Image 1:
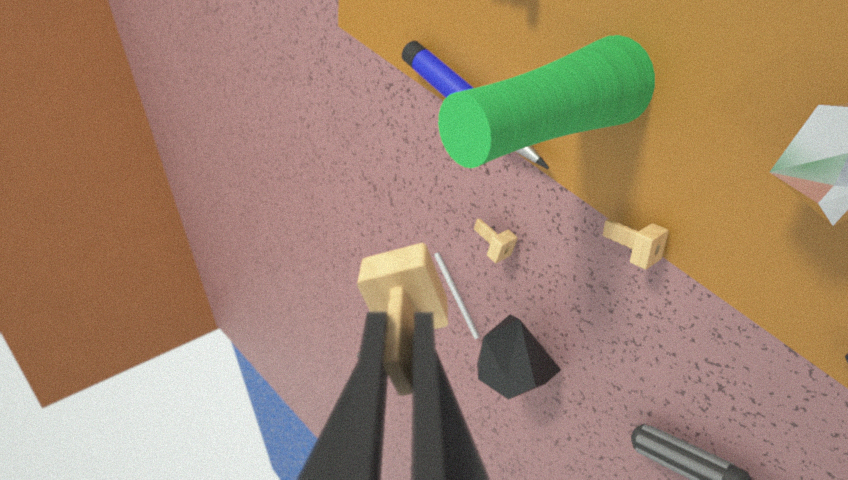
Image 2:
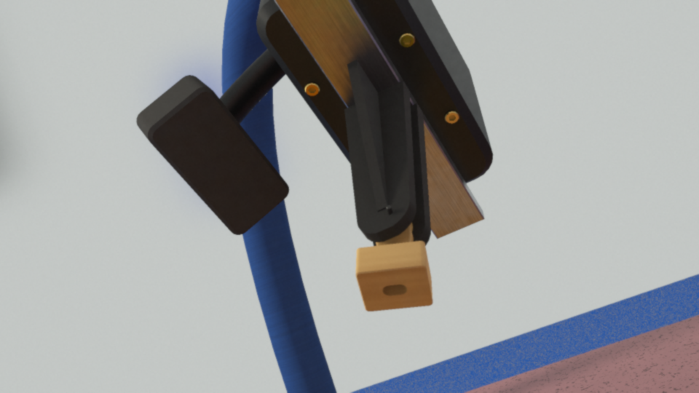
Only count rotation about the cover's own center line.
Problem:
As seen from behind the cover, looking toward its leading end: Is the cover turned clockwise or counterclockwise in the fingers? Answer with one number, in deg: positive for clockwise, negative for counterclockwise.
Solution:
-19
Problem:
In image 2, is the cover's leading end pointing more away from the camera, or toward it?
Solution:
toward
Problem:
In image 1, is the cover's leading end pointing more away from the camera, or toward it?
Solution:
away
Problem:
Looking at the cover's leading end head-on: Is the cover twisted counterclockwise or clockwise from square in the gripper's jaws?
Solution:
clockwise
